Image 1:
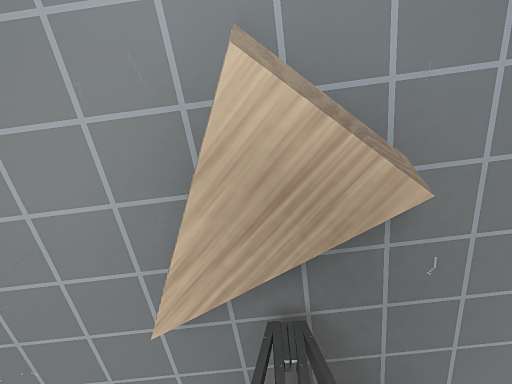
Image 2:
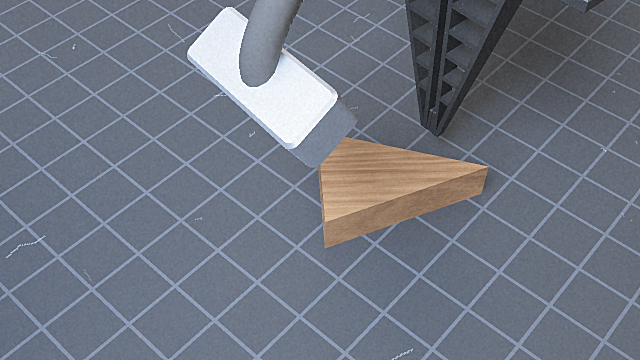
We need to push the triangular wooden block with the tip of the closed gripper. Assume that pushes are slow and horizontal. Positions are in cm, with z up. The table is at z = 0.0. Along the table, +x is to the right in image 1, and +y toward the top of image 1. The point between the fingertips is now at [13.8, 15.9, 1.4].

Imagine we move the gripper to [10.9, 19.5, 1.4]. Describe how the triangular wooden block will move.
It slides, and turns clockwise by about 30° (seen from above).

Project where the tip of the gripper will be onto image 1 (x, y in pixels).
[190, 241]
